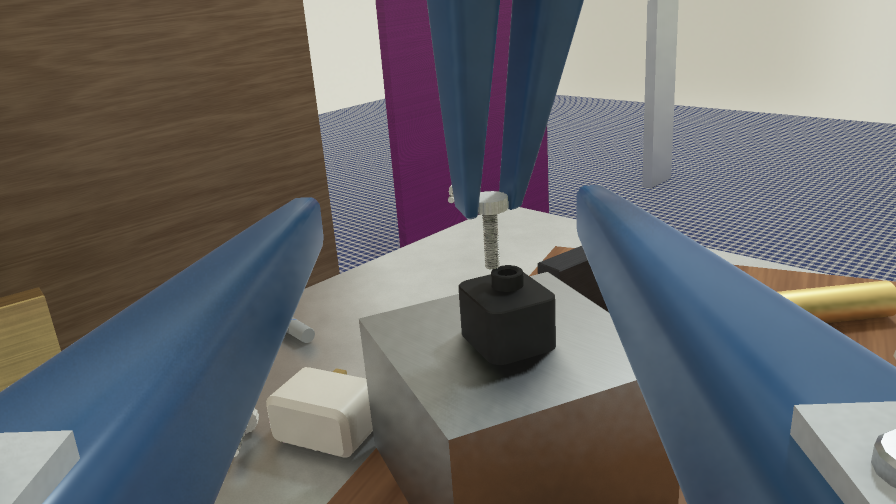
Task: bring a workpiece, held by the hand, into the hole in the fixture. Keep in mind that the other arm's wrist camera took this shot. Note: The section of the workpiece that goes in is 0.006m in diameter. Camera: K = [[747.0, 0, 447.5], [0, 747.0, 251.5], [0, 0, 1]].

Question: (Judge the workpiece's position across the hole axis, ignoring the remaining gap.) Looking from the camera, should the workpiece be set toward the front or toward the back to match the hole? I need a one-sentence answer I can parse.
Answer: It should be set toward the front.

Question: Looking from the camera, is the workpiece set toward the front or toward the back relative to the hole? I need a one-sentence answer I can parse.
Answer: It is set toward the back.

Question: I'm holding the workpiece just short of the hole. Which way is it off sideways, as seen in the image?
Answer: Left.

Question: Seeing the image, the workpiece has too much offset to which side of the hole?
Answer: The left
